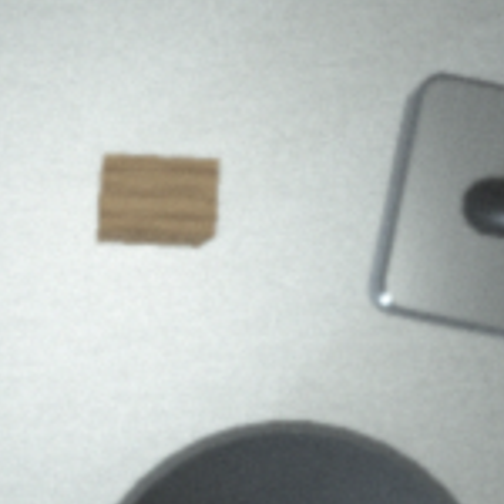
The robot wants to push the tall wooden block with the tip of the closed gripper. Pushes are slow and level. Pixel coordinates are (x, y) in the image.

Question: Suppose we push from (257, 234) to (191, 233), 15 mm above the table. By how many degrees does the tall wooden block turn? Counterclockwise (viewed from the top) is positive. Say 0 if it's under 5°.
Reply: -11
